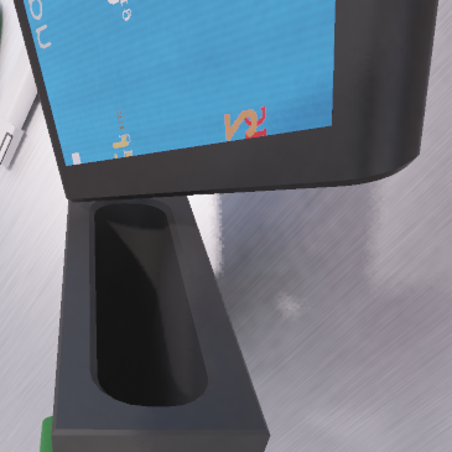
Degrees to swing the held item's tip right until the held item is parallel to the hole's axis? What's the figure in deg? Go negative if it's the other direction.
-16.7
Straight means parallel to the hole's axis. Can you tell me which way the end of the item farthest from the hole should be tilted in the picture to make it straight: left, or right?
Right
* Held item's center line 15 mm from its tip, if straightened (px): (223, 24)
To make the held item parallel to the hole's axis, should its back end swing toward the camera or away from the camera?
Toward
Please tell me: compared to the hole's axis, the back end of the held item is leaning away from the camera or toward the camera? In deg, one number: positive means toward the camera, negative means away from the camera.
-8.6
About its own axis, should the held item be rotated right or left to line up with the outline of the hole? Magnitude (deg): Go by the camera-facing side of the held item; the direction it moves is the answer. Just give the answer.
Left, 41.1°
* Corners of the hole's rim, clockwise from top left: (94, 198), (164, 198), (217, 400), (97, 400)
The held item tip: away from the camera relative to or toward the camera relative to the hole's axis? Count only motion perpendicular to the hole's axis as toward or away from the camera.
Away
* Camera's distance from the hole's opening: 7.0 cm
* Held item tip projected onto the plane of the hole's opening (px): (187, 260)
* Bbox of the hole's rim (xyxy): [94, 198, 217, 400]
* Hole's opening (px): (139, 273)
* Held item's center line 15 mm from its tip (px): (180, 29)
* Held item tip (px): (198, 185)
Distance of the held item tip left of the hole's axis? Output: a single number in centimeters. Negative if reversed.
-0.62
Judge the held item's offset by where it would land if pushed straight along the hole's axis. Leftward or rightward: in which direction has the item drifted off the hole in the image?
Rightward
